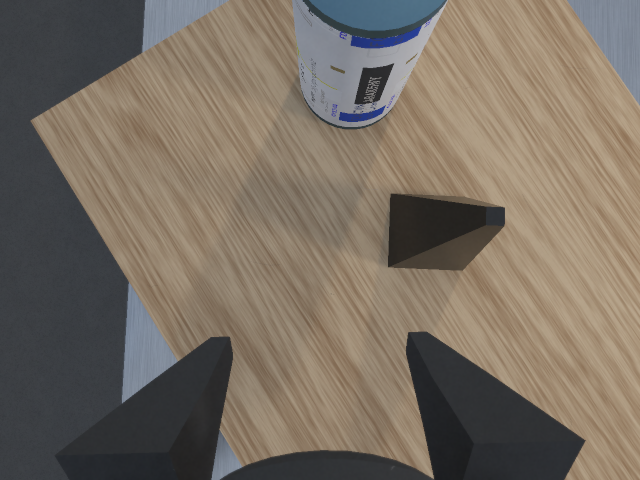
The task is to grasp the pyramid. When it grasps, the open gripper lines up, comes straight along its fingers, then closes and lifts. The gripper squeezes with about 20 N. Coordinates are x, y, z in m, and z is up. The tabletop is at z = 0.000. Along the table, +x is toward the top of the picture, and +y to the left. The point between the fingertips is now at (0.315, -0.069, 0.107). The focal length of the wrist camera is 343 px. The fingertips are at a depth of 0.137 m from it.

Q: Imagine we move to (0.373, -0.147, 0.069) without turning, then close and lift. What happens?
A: It's held firmly, and lifts cleanly.

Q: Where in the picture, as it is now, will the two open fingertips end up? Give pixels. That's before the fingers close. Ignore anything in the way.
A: (401, 214) and (535, 211)

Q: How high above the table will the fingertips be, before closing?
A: 0.069 m

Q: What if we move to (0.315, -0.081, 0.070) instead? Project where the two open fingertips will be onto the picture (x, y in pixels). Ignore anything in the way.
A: (273, 327) and (411, 323)
